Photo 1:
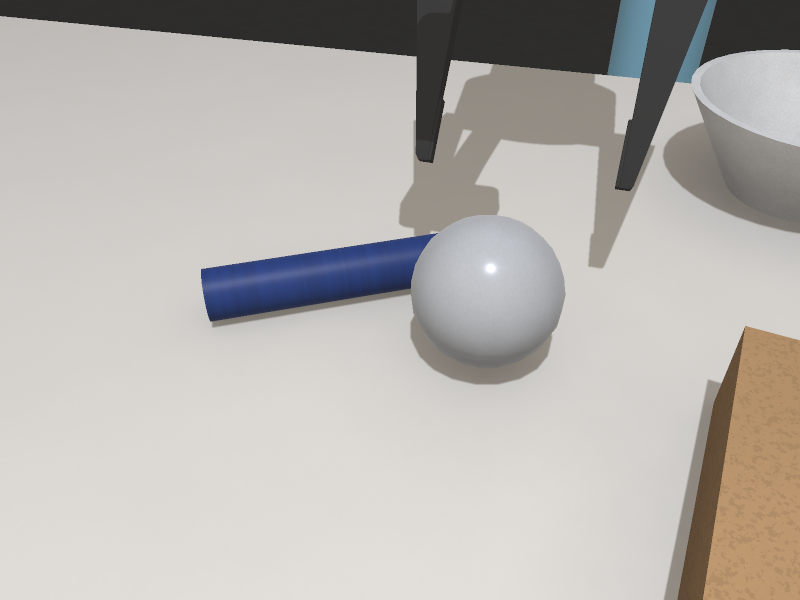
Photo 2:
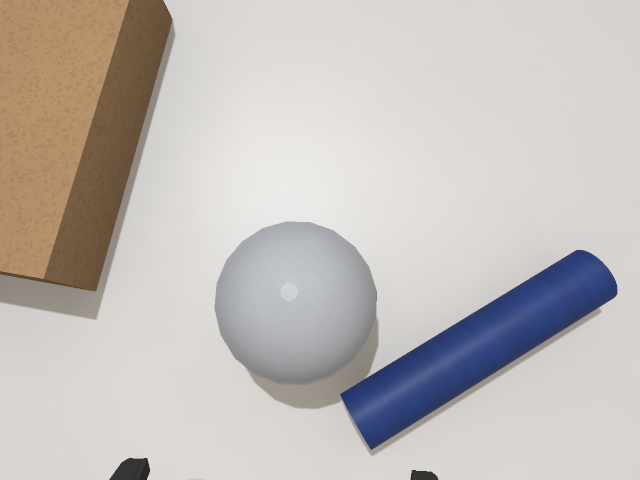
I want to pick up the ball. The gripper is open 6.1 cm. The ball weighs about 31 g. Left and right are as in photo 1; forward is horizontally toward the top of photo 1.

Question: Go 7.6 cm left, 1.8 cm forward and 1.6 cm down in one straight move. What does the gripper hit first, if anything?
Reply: Nothing
